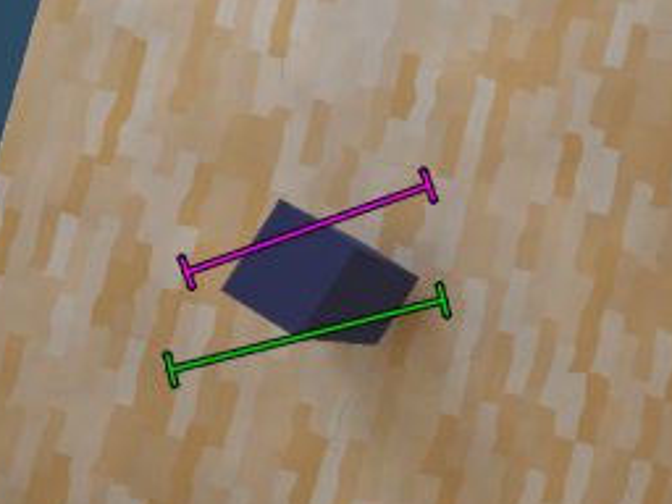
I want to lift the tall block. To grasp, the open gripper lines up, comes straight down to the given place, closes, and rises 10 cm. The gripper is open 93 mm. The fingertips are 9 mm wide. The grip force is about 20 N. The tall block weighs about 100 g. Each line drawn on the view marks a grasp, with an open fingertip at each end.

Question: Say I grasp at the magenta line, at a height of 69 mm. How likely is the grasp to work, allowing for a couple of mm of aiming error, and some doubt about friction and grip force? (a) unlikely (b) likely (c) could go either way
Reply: a
